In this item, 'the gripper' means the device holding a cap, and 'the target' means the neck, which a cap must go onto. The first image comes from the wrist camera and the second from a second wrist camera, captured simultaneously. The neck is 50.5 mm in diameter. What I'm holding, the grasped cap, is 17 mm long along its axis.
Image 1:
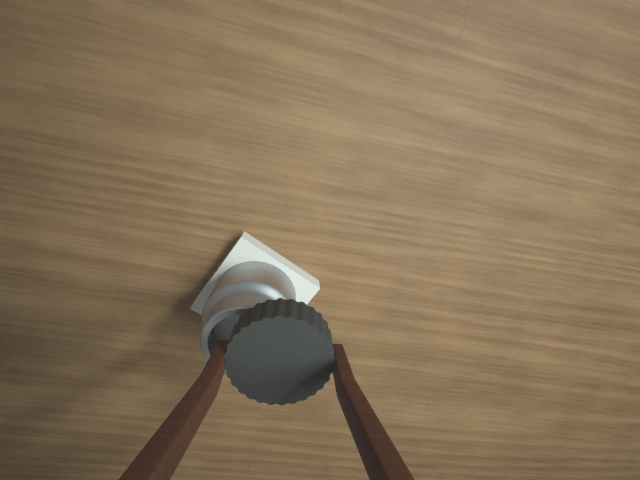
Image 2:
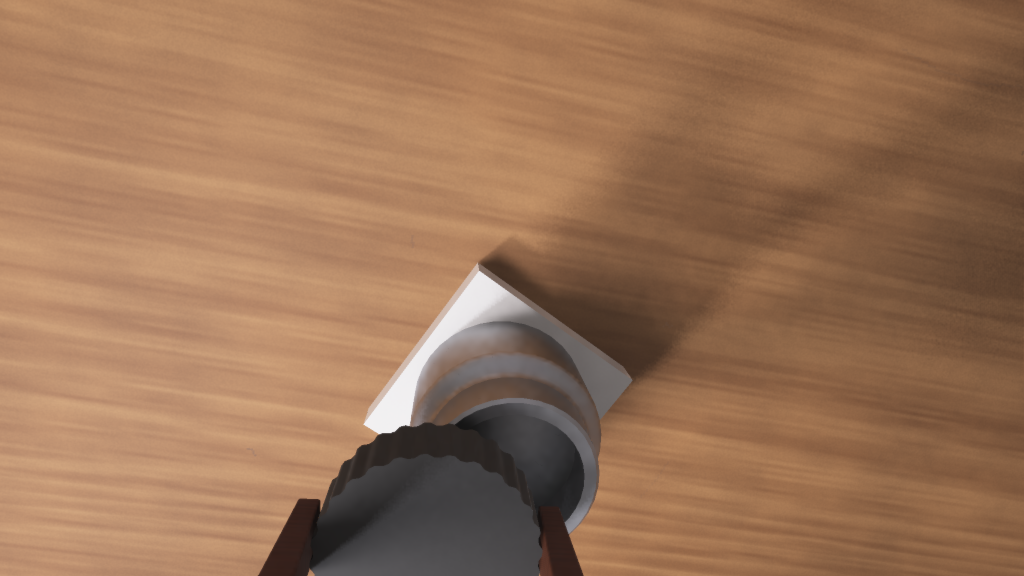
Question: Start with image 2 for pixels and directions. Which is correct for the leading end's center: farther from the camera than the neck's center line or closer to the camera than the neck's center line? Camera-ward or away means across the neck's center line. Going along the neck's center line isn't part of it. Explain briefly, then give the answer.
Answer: Image 2: leading end at (430, 518), neck at (511, 482)
Image 1: leading end at (281, 341), neck at (243, 344)
Let g be the gap along the axis, d the offset away from image 2's camera, and s the offset to the right in image 2
s ≈ -22.8 mm
In image 2 it looks 5.7 mm out along the axis: 0.53 g + 0.84 d + 0.1 s = 5.7
In image 1 it looks -5.1 mm out along the axis: 0.63 g - 0.75 d + 0.23 s = -5.1
Solving: g = 6.6 mm, d = 5.3 mm
Answer: farther
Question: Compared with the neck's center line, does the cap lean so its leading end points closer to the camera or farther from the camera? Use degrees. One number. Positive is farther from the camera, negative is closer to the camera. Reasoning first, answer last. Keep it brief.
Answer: If it were straight, the cap would be seen about 34° from end-on
It's seen about 34° from end-on
Its tail end leans 34 - 34 = 0°
Answer: 0
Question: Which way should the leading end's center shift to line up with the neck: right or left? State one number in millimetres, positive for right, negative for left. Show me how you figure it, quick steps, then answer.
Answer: Leading end at (430, 518), neck at (511, 482)
Gap along the axis ≈ 6.5 mm
Pushed straight on, it lands at (431, 504)
Its miss has a component of 81.5 px left
Scale that way ≈ 3.57 px/mm
Offset = 81.5 / 3.57 = 22.8 mm
Answer: +22.8
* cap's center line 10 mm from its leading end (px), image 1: (281, 354)
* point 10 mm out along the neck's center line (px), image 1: (240, 356)
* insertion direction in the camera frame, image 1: [-0.08, -0.32, 0.94]
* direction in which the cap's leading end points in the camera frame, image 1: [-0.07, -0.33, 0.94]
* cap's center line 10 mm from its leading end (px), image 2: (429, 541)
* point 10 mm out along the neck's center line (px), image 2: (515, 502)
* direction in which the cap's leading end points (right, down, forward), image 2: [-0.09, -0.24, 0.97]
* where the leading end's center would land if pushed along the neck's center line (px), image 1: (282, 334)
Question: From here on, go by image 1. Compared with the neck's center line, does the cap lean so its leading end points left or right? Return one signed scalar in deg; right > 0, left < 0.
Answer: 0
